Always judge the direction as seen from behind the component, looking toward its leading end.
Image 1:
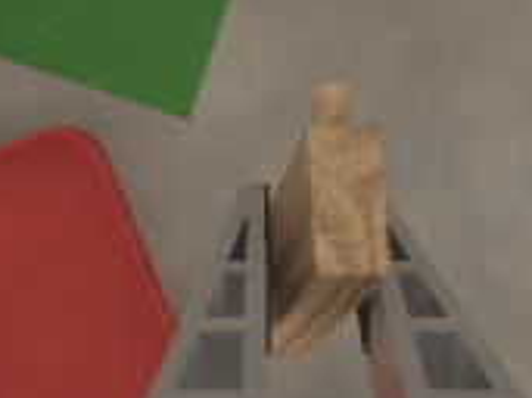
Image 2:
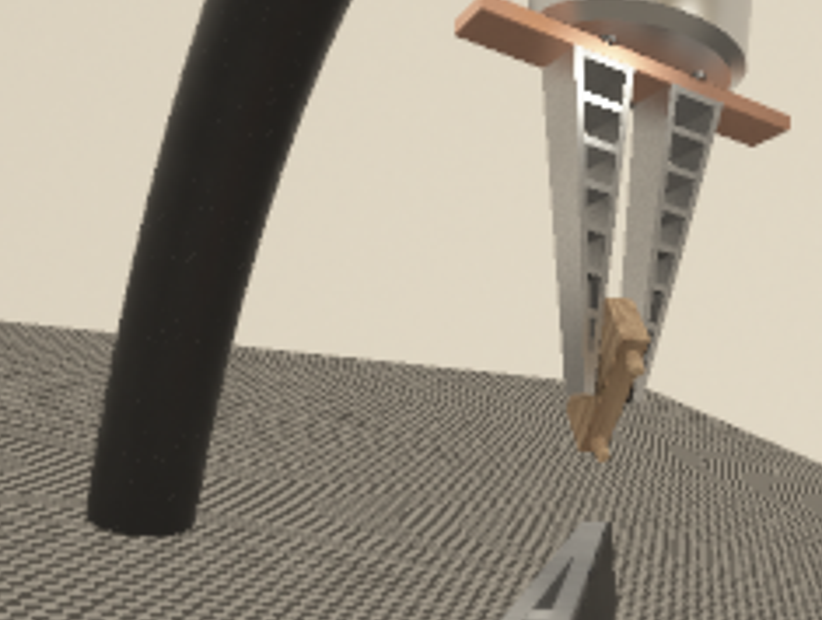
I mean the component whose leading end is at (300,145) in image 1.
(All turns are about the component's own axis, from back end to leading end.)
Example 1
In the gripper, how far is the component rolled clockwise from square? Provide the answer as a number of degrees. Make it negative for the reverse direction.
9
